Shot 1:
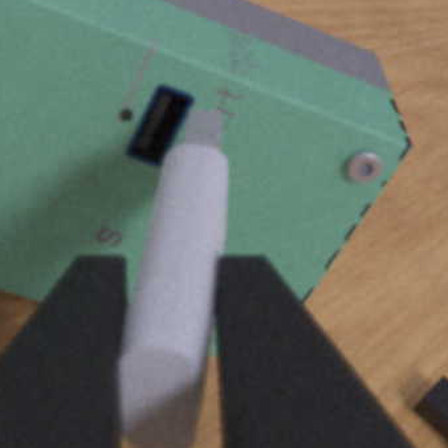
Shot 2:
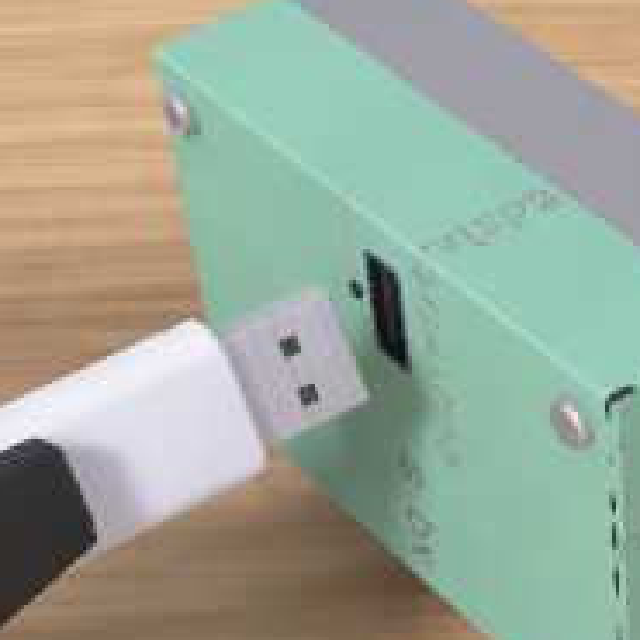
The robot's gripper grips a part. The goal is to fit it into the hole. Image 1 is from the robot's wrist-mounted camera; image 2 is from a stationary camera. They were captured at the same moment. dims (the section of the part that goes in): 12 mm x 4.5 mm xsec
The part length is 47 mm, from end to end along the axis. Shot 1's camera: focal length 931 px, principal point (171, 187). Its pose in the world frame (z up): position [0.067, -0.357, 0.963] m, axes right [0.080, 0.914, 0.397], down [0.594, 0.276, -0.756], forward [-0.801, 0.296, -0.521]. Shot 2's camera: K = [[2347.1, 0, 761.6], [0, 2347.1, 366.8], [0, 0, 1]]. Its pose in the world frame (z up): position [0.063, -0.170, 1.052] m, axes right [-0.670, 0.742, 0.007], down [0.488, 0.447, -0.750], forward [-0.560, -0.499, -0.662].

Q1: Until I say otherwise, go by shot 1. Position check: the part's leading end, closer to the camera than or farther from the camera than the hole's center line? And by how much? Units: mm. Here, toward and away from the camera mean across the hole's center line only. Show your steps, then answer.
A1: Shot 1: leading end at (204, 146), hole at (159, 126)
Shot 2: leading end at (342, 341), hole at (387, 312)
Let g be the gap along the axis, d the offset away from shot 1's camera, and s the offset to the right in shot 1
s ≈ 6.4 mm
In shot 1 it looks 2.6 mm out along the axis: 0.51 g + 0.86 d - 0.04 s = 2.6
In shot 2 it looks 5.2 mm out along the axis: 0.92 g + 0.13 d - 0.38 s = 5.2
Solving: g = 8.5 mm, d = -1.7 mm
So: Closer, 1.7 mm
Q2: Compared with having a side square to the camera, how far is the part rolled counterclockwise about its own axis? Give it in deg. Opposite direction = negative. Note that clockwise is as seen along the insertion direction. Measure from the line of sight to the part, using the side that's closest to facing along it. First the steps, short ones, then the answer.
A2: Across its leading end, its midline runs from (188, 145) to (221, 147)
Square to the camera, that would run from (188, 143) to (220, 149)
So it's rolled about 7° counterclockwise
So: +7
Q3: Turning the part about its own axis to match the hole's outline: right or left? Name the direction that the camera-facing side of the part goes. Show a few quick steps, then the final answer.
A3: Across its leading end, its midline runs from (188, 145) to (221, 147)
Matched to the hole, that would run from (190, 140) to (219, 152)
So it's rolled about 23° left
So: Right
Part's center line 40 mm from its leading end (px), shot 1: (168, 350)
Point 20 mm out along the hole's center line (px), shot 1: (157, 205)
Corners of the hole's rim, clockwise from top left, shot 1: (160, 87), (191, 98), (158, 164), (128, 153)
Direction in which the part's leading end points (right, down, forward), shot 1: [0.12, -0.56, 0.82]
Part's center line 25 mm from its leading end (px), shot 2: (107, 454)
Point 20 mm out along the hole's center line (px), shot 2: (221, 401)
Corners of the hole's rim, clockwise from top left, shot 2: (367, 254), (395, 276), (407, 368), (380, 346)
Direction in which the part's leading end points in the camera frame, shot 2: [0.80, -0.42, 0.42]
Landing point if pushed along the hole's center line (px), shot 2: (413, 303)
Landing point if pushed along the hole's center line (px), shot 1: (203, 115)
